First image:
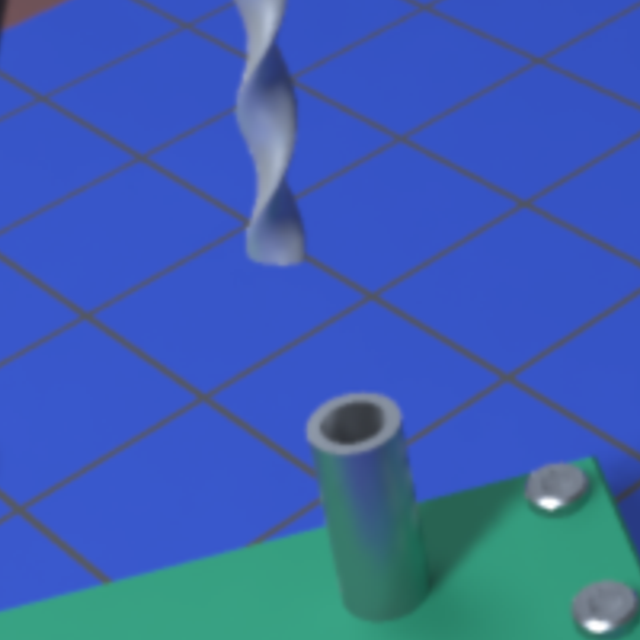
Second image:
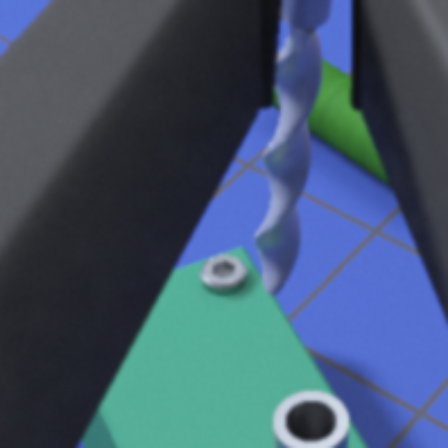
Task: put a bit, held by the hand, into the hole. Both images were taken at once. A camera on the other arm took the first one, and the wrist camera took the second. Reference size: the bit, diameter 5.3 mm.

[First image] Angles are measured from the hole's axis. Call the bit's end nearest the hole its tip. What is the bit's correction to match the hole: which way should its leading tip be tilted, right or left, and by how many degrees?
Right, 7 degrees
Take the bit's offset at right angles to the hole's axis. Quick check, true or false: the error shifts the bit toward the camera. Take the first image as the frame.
True
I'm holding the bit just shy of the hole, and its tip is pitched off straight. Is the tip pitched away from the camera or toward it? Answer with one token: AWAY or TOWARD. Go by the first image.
TOWARD
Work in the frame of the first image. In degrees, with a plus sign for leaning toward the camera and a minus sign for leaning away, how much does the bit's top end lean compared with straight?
-3°
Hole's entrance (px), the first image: (353, 422)
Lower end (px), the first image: (276, 257)
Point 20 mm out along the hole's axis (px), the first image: (319, 250)
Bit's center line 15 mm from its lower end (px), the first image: (266, 108)
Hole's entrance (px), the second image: (311, 421)
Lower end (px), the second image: (273, 277)
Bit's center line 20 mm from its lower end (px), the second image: (286, 159)
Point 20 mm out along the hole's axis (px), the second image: (310, 306)
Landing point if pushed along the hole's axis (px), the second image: (276, 405)
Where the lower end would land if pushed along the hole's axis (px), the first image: (317, 451)
